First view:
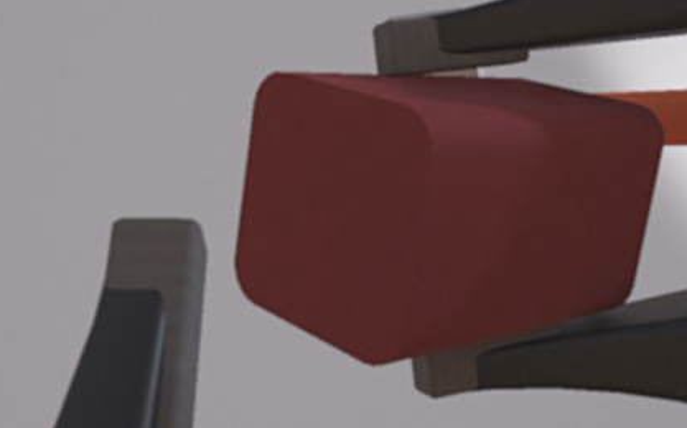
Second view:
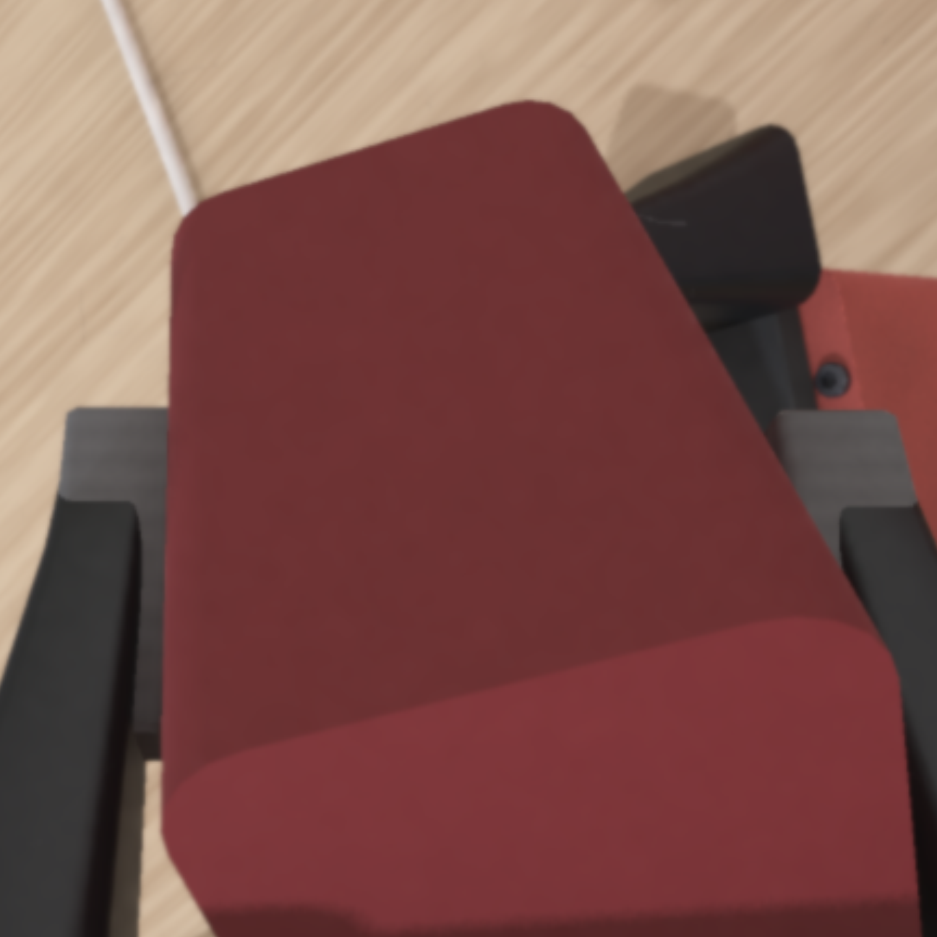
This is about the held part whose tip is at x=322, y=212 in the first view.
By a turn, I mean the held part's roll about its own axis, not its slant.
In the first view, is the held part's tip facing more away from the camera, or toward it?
toward
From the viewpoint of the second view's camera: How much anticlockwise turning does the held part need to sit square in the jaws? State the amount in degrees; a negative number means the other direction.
-17.0
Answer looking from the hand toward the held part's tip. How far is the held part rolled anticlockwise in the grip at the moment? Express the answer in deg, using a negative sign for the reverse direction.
+17.0
